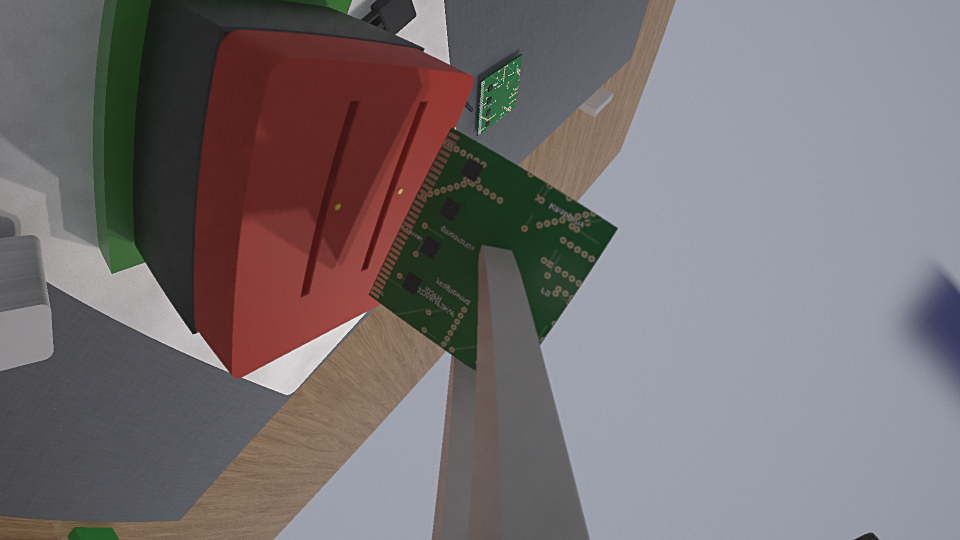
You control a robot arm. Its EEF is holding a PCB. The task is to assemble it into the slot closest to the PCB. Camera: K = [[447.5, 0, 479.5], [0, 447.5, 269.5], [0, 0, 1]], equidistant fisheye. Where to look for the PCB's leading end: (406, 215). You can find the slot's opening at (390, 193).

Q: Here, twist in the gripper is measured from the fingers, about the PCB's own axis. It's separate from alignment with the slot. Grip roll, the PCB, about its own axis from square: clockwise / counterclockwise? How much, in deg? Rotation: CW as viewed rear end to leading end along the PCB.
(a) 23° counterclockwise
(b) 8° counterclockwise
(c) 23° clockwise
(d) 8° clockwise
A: c
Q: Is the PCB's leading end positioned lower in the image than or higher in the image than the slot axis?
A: lower
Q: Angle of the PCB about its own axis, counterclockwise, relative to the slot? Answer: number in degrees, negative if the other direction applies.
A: -11
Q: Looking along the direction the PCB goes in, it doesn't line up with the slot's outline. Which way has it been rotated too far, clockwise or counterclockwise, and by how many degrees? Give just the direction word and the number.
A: clockwise 11
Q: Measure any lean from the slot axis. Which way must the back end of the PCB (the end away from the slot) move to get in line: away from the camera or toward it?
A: Toward it
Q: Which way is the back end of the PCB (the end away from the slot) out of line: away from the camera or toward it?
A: Away from the camera
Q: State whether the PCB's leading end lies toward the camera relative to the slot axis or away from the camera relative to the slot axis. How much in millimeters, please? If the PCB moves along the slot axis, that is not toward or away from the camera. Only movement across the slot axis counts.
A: away, 1.7 mm
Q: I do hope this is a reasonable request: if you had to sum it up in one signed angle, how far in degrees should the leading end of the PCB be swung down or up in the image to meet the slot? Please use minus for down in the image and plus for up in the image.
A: +3°
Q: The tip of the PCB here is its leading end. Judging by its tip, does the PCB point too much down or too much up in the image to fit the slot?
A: down
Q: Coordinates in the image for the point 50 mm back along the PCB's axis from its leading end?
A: (538, 302)
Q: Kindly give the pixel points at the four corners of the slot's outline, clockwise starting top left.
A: (421, 101), (427, 101), (367, 268), (361, 270)
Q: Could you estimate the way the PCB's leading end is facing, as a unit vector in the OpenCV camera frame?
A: [-0.82, -0.55, 0.17]
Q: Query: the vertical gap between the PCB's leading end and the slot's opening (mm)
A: 9.1 mm
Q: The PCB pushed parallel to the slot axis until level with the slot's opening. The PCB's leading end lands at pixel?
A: (387, 201)
